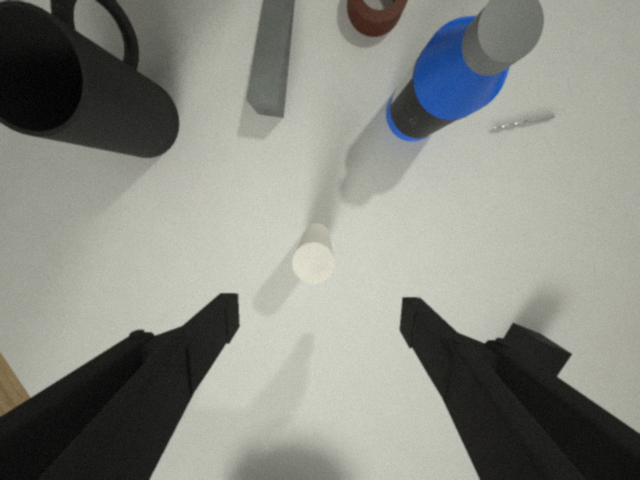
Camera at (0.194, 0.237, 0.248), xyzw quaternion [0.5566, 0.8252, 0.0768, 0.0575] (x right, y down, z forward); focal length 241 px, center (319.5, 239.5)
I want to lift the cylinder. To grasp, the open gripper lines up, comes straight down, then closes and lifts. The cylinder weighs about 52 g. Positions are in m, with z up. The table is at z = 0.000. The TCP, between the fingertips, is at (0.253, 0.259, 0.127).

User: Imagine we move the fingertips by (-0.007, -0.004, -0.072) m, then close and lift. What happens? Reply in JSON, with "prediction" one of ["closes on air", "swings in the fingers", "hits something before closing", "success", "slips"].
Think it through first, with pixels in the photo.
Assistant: Open fingertips: (266, 259) and (372, 262)
Their height above the table: 0.055 m
Way in: clear.
The fingers overlap it by 0.045 m from their tips.
Width at the pads: 0.027 m
Once gripped, the pads press on it about 10° from head-on.
Weight: about 52 g
Center of mass: (315, 246), 0.009 m horizontally from the middle of where it's gripped
The pads can hold that.
Answer: {"prediction": "success"}

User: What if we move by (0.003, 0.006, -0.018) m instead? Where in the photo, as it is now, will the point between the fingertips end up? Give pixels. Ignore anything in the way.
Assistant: (328, 304)

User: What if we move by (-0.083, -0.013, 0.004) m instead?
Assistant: (360, 152)
